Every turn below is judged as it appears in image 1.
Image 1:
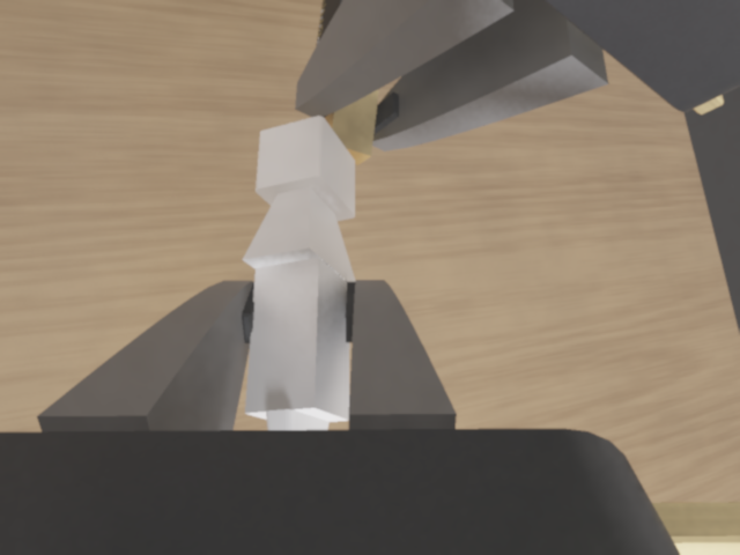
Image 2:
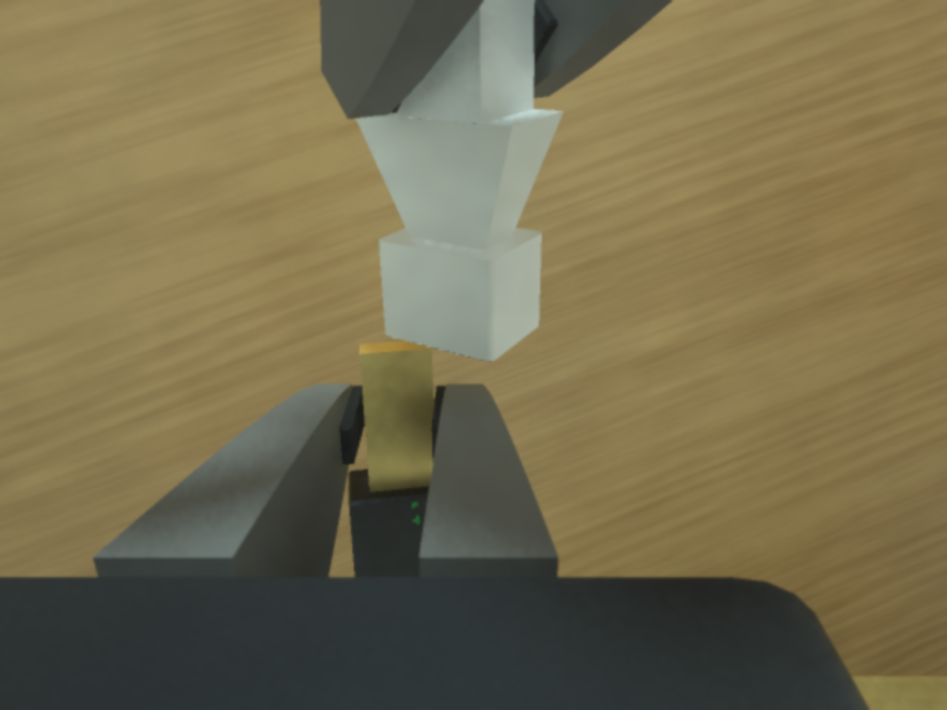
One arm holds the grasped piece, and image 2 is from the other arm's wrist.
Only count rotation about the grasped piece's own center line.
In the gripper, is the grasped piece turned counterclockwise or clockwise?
counterclockwise
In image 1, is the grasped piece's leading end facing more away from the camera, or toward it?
away
